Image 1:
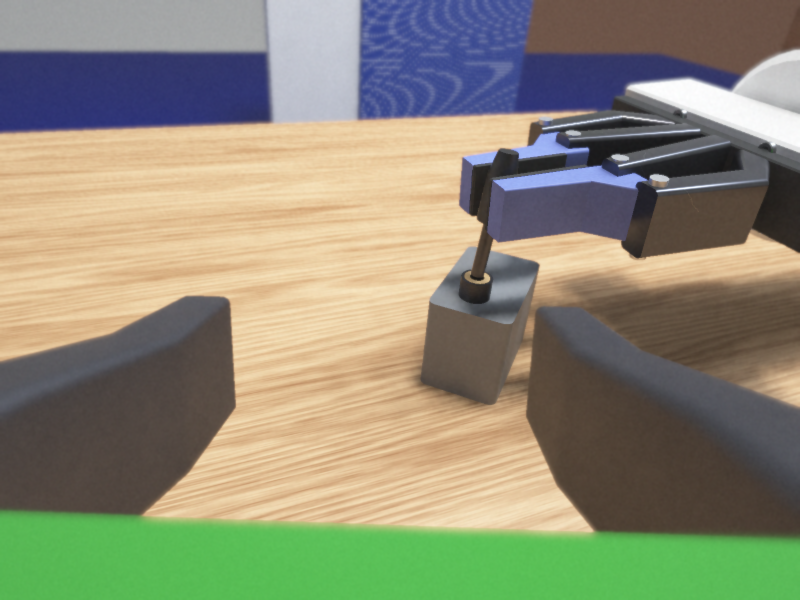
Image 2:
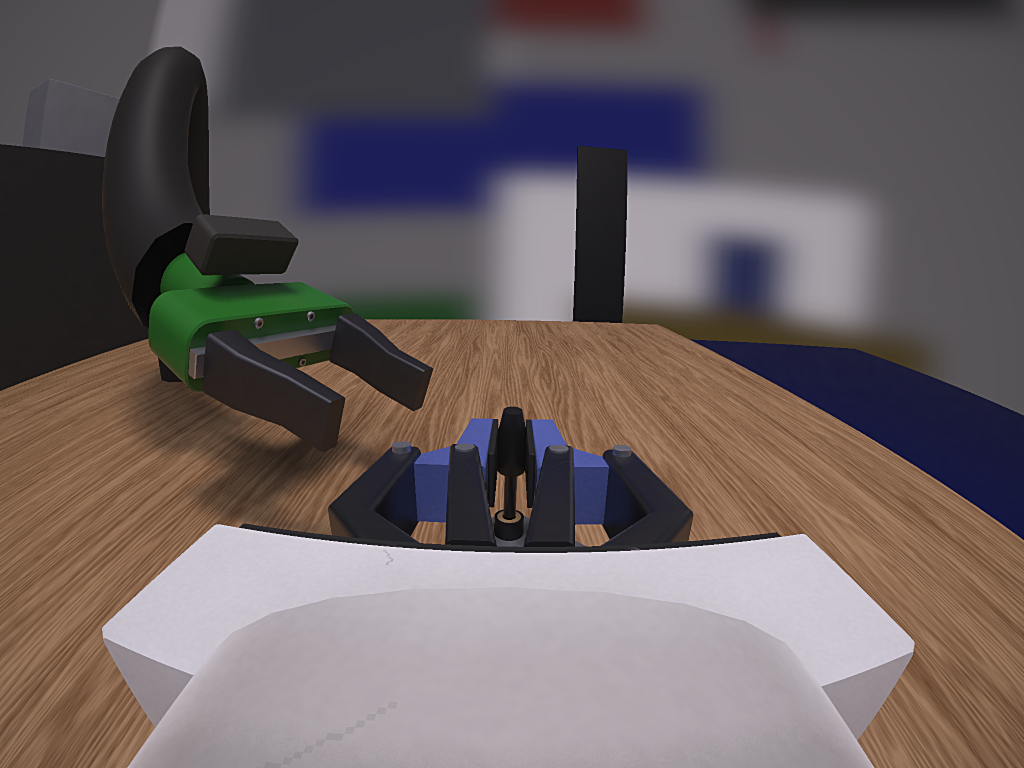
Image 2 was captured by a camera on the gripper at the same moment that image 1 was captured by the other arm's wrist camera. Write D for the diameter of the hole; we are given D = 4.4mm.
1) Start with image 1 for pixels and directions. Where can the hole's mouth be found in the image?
[477, 277]

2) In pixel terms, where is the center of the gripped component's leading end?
[476, 276]

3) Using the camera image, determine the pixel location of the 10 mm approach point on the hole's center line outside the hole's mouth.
[482, 247]

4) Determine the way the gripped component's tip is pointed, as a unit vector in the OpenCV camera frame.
[-0.15, 0.85, 0.51]

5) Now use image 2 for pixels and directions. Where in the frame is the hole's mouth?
[509, 516]

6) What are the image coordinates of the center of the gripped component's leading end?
[509, 515]

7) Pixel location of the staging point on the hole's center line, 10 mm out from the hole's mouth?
[509, 490]

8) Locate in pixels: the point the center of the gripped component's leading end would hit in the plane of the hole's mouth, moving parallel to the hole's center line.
[509, 516]

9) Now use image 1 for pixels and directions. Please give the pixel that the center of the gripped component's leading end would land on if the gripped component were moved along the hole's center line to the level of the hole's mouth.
[476, 277]

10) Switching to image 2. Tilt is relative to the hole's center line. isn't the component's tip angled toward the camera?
no

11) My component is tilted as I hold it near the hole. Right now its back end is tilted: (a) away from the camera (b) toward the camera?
b

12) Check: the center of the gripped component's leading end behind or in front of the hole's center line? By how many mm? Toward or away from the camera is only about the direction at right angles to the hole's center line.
0 mm

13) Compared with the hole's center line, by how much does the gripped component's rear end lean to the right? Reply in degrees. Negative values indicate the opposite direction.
+0.5

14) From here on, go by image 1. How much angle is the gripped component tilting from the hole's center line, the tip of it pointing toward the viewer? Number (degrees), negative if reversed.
+3.3

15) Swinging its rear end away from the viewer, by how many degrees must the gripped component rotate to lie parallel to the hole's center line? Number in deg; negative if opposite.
-3.3
